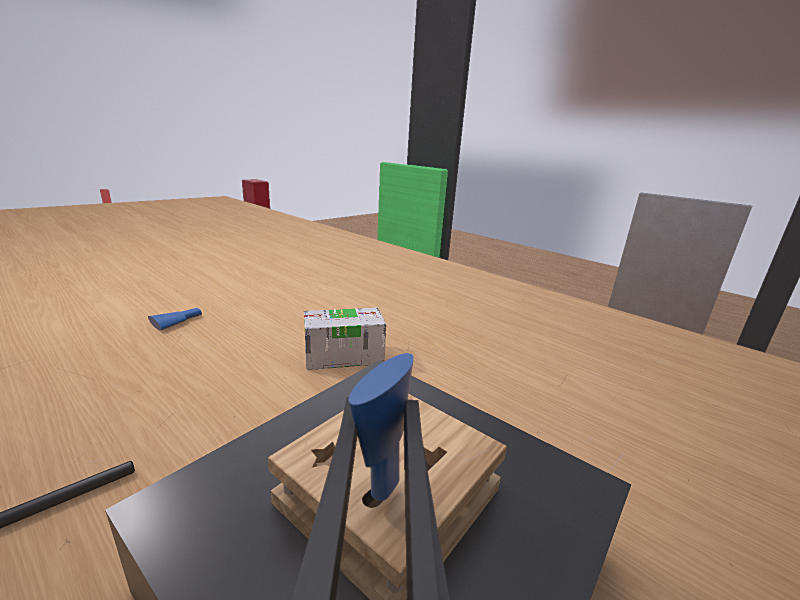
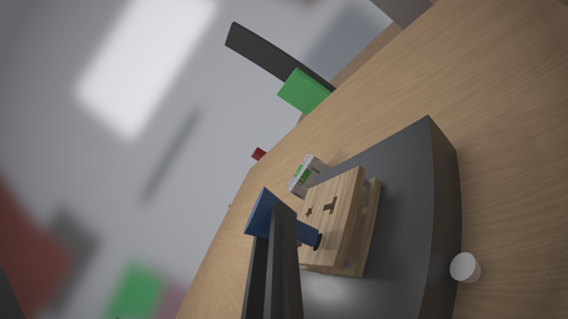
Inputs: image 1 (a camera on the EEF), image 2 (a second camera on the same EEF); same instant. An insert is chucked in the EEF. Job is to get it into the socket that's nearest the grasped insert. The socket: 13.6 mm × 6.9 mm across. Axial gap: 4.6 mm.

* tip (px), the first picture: (385, 487)
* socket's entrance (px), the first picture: (378, 493)
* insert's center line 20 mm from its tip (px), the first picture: (384, 441)
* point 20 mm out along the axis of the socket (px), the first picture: (380, 450)
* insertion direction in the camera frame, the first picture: [-0.06, 0.92, 0.38]
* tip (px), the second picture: (315, 238)
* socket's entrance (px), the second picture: (317, 241)
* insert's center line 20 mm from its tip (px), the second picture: (289, 226)
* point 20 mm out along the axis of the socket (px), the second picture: (294, 230)
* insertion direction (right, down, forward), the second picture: [0.83, 0.52, 0.22]
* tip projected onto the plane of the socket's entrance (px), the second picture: (320, 240)
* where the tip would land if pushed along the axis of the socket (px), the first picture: (384, 496)

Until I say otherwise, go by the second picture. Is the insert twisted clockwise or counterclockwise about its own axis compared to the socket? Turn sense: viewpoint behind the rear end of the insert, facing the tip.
counterclockwise

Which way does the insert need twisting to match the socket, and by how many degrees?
Clockwise, 11°

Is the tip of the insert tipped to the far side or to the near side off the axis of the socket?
near side

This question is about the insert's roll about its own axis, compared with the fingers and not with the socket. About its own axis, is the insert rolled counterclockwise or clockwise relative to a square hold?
clockwise

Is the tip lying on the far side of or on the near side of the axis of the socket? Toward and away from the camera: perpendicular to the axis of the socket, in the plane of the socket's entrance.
near side

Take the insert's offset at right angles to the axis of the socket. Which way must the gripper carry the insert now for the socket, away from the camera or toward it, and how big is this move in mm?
Away from the camera, 2.5 mm.

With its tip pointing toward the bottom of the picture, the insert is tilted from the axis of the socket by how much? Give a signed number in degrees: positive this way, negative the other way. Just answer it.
-1
